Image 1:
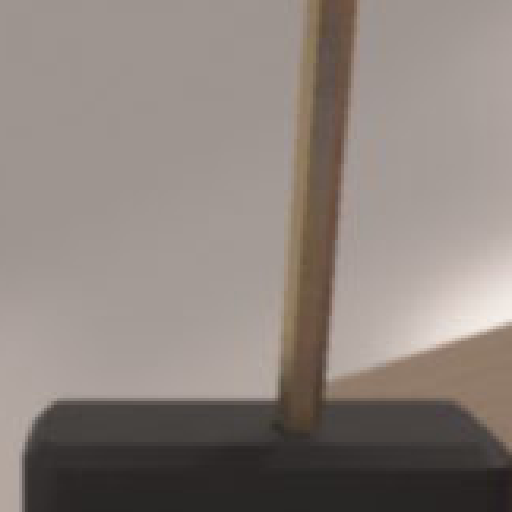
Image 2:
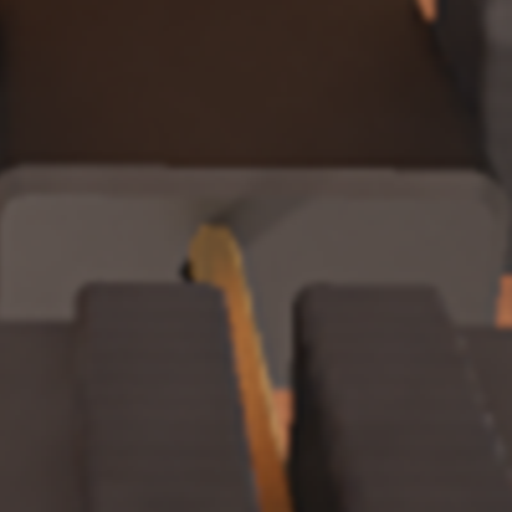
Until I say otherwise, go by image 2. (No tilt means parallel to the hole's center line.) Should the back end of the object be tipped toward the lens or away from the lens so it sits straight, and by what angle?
Away from the lens, 11.7°
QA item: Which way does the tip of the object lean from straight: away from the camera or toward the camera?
The tip leans 11.7° away from the camera.
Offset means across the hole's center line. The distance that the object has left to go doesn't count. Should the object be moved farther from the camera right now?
Yes
